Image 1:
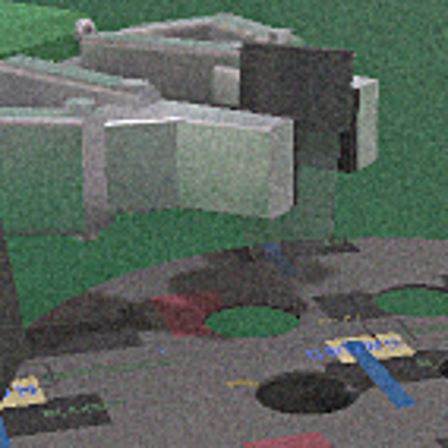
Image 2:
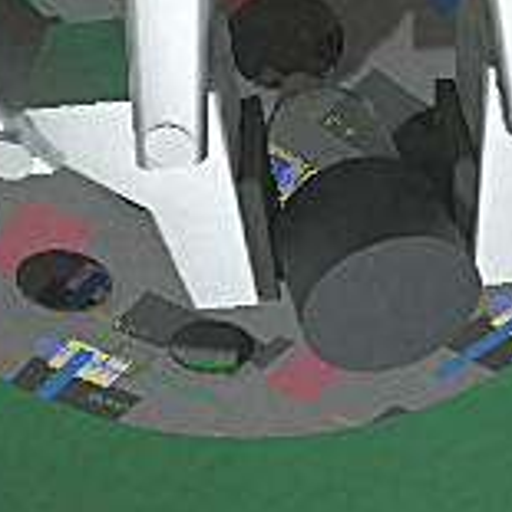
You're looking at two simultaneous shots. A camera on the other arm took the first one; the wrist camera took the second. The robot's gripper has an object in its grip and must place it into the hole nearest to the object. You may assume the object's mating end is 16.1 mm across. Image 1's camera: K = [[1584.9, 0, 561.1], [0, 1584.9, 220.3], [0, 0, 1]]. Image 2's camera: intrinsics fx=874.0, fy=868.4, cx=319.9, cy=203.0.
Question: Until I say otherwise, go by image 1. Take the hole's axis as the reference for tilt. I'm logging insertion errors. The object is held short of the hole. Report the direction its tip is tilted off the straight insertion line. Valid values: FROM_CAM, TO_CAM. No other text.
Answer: TO_CAM

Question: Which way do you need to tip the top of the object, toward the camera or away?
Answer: toward

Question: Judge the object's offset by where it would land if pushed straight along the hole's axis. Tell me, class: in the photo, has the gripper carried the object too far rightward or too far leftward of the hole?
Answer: It has carried it too far rightward.

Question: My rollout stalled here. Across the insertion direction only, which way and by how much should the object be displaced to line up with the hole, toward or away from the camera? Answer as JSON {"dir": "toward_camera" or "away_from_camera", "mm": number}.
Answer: {"dir": "away_from_camera", "mm": 1.6}

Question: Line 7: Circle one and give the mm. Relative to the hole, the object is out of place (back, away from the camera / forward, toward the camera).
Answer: Forward, toward the camera, 1.6 mm

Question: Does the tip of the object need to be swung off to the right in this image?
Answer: Yes.
